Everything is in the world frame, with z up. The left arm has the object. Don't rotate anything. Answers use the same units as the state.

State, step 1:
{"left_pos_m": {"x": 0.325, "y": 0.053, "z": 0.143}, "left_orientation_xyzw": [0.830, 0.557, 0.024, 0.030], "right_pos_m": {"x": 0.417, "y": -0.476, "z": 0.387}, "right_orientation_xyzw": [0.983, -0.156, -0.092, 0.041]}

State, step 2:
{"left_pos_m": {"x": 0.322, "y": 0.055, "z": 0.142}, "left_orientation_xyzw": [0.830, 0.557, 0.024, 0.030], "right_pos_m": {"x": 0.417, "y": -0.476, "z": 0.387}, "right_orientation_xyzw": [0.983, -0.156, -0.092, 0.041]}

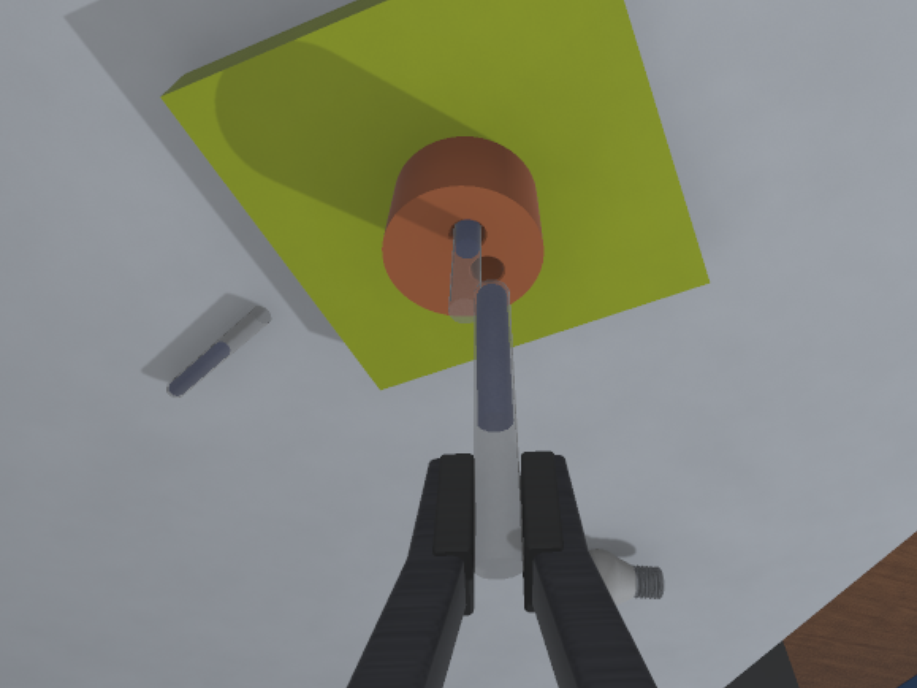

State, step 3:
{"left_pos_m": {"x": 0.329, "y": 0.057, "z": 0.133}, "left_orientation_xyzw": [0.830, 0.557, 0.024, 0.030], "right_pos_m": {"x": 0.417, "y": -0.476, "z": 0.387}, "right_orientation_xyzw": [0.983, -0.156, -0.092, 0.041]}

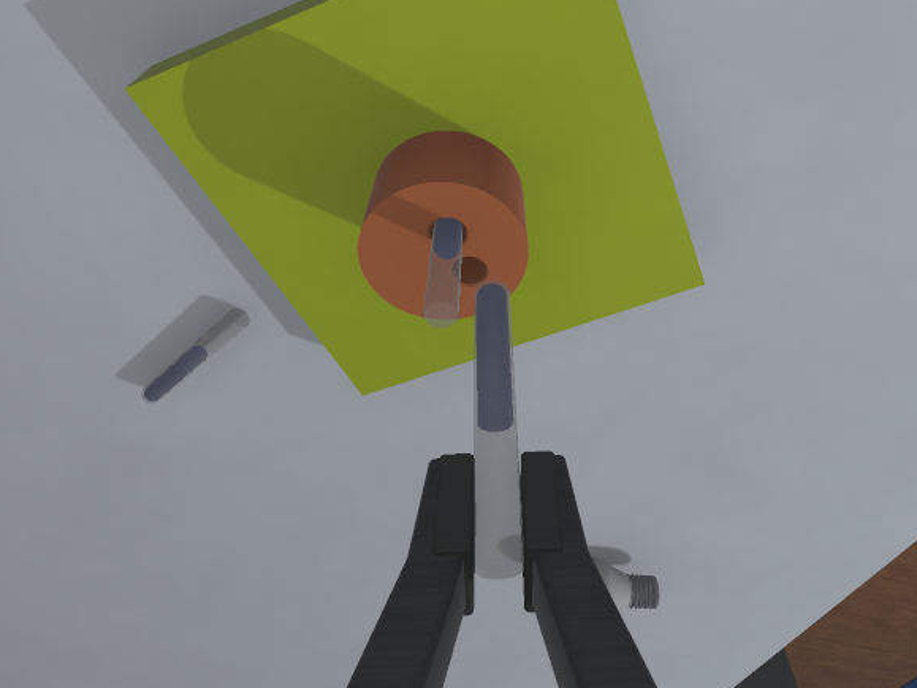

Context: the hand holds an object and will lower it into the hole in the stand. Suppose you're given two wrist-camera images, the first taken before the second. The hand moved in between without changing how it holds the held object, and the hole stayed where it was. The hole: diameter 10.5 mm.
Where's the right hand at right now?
{"x": 0.417, "y": -0.476, "z": 0.387}

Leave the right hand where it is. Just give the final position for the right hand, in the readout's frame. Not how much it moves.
{"x": 0.417, "y": -0.476, "z": 0.387}
